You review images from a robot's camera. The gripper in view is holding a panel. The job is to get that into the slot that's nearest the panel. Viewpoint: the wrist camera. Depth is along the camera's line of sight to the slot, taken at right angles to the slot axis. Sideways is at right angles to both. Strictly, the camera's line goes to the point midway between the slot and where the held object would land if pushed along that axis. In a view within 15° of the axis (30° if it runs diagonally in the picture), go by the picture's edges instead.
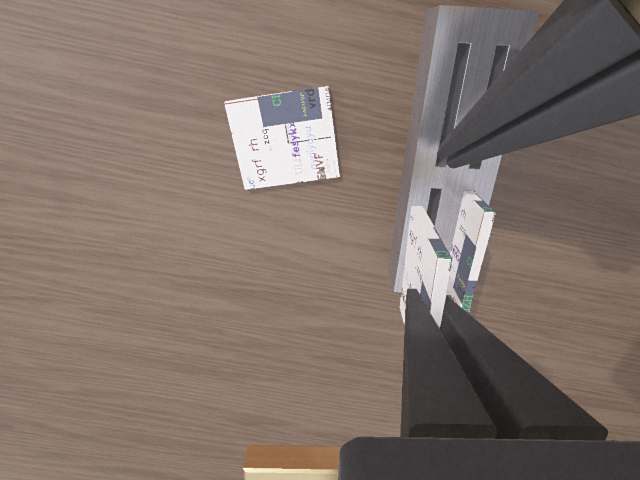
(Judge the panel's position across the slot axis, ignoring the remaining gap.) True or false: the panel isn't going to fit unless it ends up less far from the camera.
False
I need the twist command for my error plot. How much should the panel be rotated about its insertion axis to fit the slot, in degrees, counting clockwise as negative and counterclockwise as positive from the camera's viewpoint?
-2.7°
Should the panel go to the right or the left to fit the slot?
It should go to the right.
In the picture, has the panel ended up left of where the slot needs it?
Yes
